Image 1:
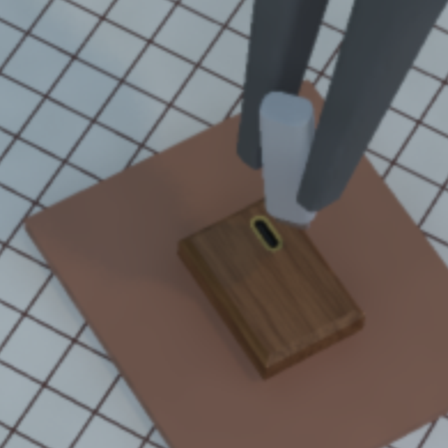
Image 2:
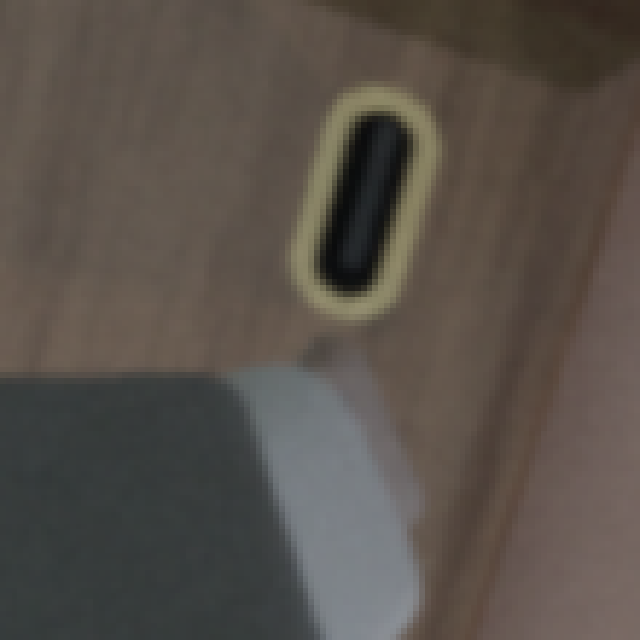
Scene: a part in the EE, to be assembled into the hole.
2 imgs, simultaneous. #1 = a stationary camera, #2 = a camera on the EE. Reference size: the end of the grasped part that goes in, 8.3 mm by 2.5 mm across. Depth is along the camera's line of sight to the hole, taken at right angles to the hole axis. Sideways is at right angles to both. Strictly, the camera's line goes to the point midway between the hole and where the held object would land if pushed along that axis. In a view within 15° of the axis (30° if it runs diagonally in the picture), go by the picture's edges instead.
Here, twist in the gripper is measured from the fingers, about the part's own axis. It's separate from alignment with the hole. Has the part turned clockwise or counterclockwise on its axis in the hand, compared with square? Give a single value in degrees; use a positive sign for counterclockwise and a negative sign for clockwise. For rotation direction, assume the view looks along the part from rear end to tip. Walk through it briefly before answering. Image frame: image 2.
Across its tip, its midline runs from (326, 333) to (406, 522)
Square in the fingers, that would run from (367, 331) to (365, 523)
So it's rolled about 24° counterclockwise
Final answer: 24

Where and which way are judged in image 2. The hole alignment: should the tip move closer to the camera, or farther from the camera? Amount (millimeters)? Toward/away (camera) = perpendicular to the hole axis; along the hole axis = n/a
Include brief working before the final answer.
Image 2: tip at (366, 428), hole at (364, 204)
Image 1: tip at (292, 222), hole at (266, 233)
Let g be the gap along the axis, d the offset away from image 2's camera, and s the offset to the right in image 2
s ≈ 4.5 mm
In image 2 it looks 7.2 mm out along the axis: 0.5 g + 0.86 d - 0.02 s = 7.2
In image 1 it looks 3.4 mm out along the axis: 0.52 g - 0.76 d + 0.39 s = 3.4
Solving: g = 8.4 mm, d = 3.6 mm
Final answer: closer, 3.6 mm

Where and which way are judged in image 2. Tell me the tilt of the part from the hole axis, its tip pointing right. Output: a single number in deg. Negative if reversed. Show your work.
Tip at (366, 428)
10 mm back along its center line: (270, 540)
If it were straight, that would be at (295, 559)
The difference has a component of 31.1 px left
At about 27.35 px/mm, that's 31.1 / 27.35 = 1.1 mm
Its rear end leans asin(1.1 / 10) = 6° that way, so its tip points right
Final answer: 6

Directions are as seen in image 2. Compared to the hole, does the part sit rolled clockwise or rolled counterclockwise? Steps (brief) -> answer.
Across its tip, its midline runs from (326, 333) to (406, 522)
Matched to the hole, that would run from (393, 338) to (340, 515)
So it's rolled about 39° counterclockwise
Final answer: counterclockwise

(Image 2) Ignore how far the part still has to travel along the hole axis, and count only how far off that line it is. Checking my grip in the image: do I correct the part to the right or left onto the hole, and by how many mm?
Left, 4.5 mm

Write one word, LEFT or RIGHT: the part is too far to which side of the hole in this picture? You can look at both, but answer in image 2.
RIGHT
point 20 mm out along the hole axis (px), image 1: (273, 188)
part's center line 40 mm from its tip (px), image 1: (287, 131)
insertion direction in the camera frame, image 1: [-0.01, 0.44, 0.90]
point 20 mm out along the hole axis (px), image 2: (217, 447)
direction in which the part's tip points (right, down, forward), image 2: [0.41, -0.47, 0.78]
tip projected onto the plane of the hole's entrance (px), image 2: (422, 328)
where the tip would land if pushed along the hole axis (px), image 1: (289, 241)
